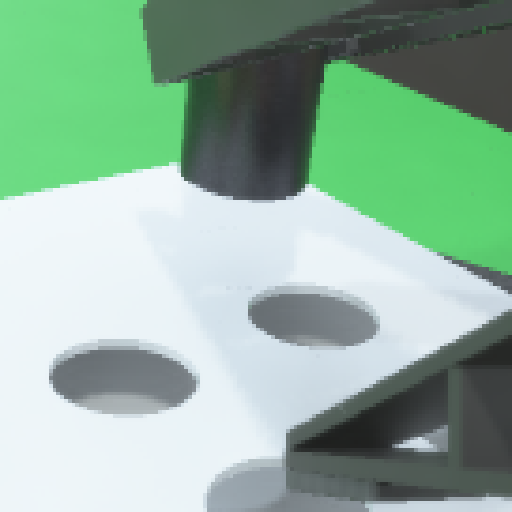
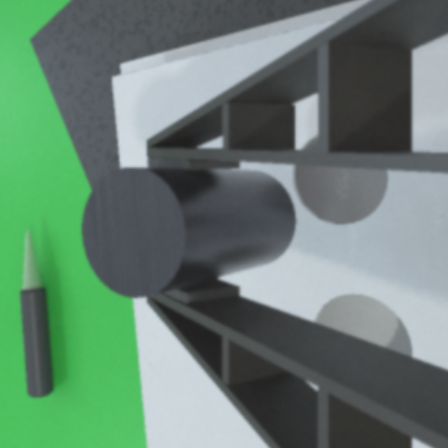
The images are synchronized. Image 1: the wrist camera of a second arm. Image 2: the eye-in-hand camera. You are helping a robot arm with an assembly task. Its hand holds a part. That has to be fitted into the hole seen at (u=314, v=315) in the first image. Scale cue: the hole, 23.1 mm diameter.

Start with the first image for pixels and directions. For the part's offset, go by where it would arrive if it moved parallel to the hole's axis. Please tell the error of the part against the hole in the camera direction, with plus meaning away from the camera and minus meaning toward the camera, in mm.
+4.8 mm

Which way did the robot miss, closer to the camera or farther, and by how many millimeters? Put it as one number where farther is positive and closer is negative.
+4.8 mm

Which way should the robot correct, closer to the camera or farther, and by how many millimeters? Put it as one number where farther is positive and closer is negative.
-4.8 mm

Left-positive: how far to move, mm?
-14.5 mm

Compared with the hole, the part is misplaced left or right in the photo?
Left

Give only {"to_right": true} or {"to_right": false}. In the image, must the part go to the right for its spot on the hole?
{"to_right": true}
